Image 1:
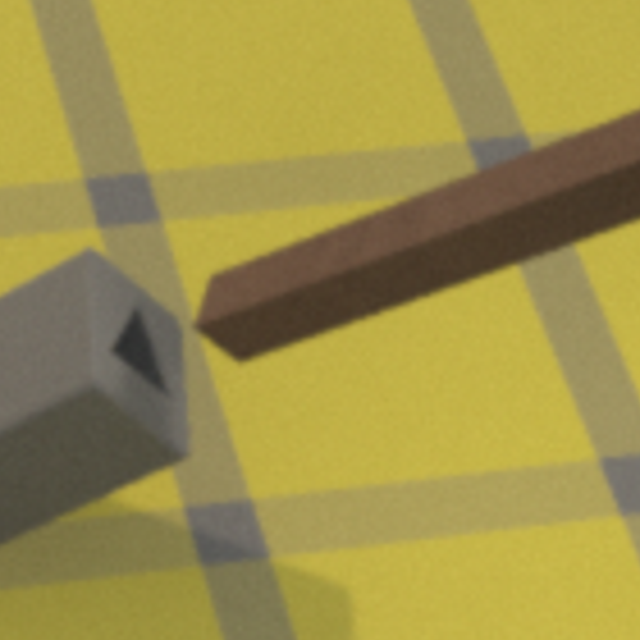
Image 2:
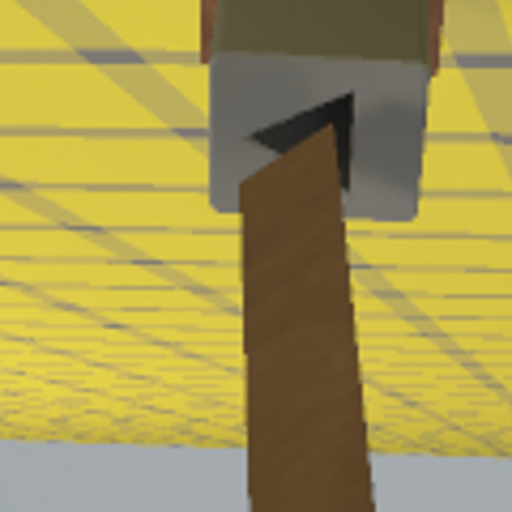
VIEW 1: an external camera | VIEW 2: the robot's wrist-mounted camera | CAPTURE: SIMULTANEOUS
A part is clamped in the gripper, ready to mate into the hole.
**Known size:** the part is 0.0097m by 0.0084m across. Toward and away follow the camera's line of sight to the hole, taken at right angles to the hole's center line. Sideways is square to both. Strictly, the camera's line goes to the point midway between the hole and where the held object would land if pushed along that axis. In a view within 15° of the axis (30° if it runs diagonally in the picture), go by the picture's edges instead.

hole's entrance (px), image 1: (141, 351)
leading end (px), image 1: (210, 324)
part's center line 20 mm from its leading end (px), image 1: (390, 256)
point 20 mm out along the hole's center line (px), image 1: (307, 267)
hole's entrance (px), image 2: (316, 142)
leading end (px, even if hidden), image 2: (305, 172)
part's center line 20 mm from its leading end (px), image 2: (316, 307)
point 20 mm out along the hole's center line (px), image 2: (310, 283)
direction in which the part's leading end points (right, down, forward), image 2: [-0.09, -0.60, 0.79]
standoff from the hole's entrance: 7 mm
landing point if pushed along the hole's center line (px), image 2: (307, 123)
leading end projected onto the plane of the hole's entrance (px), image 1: (151, 353)

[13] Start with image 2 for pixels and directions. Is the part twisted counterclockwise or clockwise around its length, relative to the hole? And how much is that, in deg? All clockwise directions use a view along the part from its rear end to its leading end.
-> 8.2° counterclockwise

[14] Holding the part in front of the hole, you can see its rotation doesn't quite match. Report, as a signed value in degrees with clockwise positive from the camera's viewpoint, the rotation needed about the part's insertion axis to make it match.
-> +8.2 degrees

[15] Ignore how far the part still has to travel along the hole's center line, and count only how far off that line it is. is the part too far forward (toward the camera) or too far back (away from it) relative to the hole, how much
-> too far forward, 2 mm

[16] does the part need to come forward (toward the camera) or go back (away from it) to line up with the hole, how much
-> back, 2 mm

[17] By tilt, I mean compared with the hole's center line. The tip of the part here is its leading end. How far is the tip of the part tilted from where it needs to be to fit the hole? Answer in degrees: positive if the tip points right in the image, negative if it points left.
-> -3.9°

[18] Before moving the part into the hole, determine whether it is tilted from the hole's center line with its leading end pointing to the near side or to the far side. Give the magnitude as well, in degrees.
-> 4.4° to the far side

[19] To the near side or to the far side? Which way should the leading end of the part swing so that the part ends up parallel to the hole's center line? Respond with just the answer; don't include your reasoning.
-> near side
